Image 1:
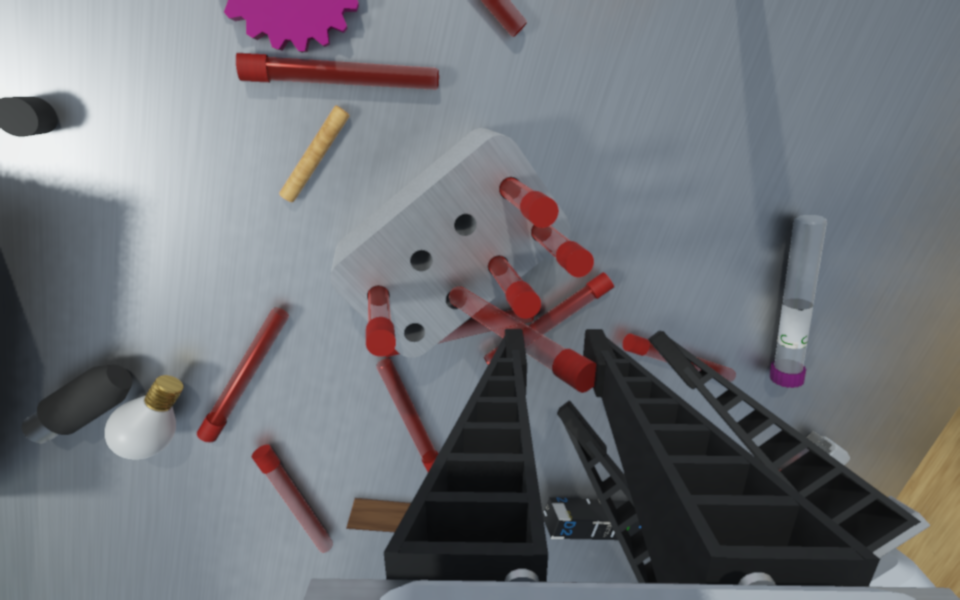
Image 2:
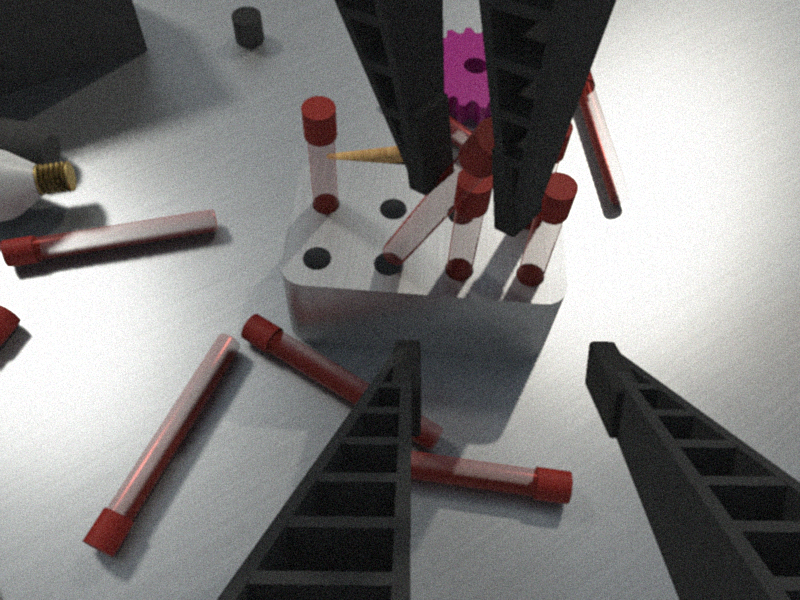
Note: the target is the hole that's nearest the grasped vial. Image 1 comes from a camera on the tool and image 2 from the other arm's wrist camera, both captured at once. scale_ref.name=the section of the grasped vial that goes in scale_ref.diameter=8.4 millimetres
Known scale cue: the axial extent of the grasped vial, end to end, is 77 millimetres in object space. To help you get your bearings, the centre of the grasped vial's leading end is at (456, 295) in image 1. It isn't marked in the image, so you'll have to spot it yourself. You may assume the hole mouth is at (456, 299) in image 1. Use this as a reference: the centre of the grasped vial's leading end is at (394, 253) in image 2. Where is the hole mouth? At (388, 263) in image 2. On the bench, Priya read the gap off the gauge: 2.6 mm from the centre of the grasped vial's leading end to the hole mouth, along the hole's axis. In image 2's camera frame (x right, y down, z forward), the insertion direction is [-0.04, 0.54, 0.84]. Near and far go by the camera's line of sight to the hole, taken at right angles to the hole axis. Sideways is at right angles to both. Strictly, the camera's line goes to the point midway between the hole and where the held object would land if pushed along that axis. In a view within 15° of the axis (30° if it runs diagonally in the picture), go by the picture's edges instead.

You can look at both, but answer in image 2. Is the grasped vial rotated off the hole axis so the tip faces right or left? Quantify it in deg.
16° left

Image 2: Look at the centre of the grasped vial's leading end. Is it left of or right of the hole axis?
right

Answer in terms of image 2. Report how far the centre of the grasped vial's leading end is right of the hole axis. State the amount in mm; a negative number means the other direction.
1.9

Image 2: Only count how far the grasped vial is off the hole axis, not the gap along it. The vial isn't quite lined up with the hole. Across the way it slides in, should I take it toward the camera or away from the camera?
toward

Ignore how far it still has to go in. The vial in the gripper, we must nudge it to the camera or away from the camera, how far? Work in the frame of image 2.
To the camera, 2.4 mm.

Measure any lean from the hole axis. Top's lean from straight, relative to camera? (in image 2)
15° toward the camera.

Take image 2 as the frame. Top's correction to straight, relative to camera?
15° away from the camera.

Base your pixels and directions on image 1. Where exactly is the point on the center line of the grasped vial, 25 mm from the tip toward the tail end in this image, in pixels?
(490, 316)

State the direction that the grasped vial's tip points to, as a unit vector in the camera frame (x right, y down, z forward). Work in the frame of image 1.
[-0.55, -0.34, 0.76]

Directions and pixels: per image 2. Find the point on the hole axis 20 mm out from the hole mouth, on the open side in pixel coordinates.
(389, 224)

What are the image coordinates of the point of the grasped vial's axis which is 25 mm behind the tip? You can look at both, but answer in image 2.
(420, 224)

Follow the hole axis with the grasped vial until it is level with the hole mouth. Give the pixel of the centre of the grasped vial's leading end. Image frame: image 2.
(394, 258)

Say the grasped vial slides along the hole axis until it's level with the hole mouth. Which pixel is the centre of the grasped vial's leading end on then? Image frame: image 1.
(455, 292)
